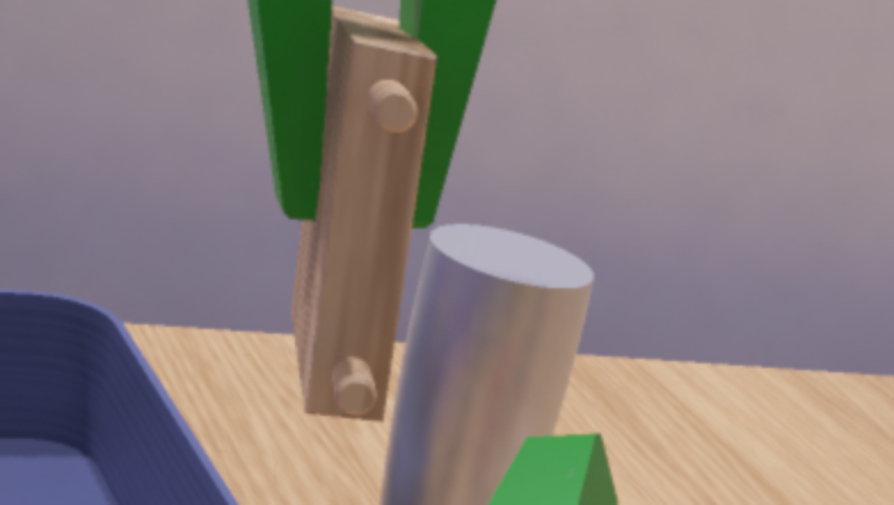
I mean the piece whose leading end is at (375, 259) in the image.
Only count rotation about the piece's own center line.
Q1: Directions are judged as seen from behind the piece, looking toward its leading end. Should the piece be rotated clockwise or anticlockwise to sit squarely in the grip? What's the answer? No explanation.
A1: Clockwise
